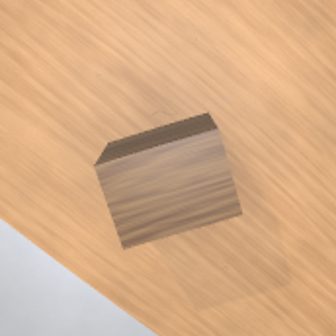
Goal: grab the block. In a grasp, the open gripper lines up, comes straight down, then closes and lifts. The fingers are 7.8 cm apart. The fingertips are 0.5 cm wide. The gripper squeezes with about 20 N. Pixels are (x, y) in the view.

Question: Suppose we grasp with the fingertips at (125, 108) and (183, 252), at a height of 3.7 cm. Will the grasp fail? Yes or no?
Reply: No
